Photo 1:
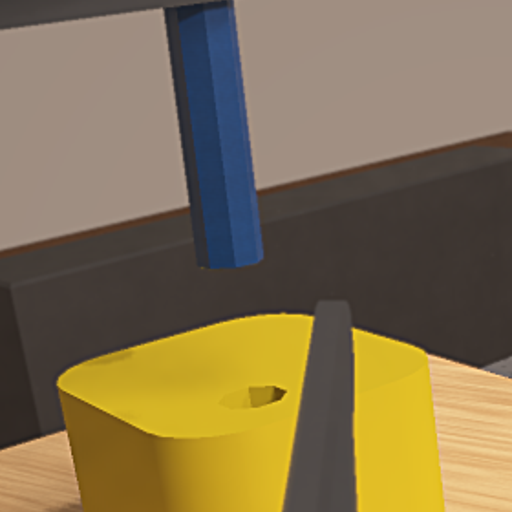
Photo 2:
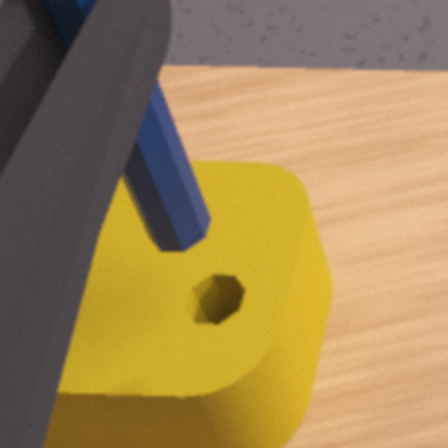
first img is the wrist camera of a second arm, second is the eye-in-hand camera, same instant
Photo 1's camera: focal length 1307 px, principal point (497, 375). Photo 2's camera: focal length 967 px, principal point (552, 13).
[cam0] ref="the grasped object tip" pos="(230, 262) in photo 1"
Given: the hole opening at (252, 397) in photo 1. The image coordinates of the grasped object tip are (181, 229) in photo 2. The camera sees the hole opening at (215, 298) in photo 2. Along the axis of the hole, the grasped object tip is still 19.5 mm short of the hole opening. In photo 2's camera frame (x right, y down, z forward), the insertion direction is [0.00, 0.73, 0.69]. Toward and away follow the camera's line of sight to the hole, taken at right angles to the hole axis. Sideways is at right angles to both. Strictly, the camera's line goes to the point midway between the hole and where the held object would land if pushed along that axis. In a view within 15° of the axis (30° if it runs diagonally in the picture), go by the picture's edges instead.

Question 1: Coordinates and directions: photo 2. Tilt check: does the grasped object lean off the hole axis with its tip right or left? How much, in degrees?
Left, 1°

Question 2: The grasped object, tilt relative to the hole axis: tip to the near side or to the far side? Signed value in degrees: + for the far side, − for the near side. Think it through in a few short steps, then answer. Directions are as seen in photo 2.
Tip at (181, 229)
30 mm back along its center line: (122, 90)
If it were straight, that would be at (120, 97)
The difference has a component of 5.2 px to the far side
At about 5.24 px/mm, that's 5.2 / 5.24 = 1.0 mm
Its top leans asin(1.0 / 30) = 2° that way, so its tip points to the near side
So: -2

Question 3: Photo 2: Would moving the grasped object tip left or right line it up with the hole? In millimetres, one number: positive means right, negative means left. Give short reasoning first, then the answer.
Tip at (181, 229), hole at (215, 298)
Gap along the axis ≈ 19.5 mm
Pushed straight in, it lands at (212, 297)
Its miss has a component of 2.3 px left
Scale that way ≈ 6.63 px/mm
Offset = 2.3 / 6.63 = 0.3 mm
So: 0.3

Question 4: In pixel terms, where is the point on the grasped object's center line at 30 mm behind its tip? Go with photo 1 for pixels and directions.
(202, 38)

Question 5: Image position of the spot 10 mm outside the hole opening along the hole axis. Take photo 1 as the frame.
(241, 329)

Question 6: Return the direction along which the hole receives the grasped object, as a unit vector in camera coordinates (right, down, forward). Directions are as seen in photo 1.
[0.09, 0.94, 0.32]

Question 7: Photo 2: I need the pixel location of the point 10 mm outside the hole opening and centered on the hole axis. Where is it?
(200, 265)

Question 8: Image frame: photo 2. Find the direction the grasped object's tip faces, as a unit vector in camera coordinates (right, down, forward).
[0.00, 0.75, 0.66]

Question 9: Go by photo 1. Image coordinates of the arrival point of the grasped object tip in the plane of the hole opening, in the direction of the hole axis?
(252, 395)
